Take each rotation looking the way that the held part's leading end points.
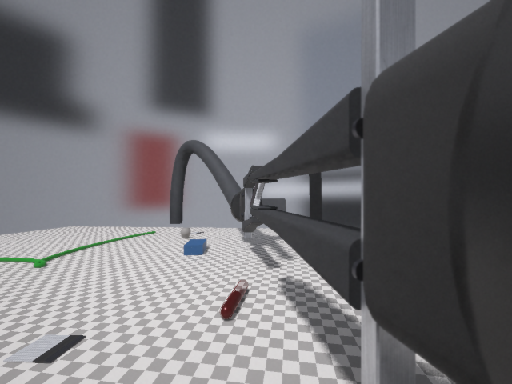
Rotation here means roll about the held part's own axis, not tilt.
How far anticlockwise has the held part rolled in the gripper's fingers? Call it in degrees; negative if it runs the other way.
-16
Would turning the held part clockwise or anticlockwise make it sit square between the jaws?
anticlockwise
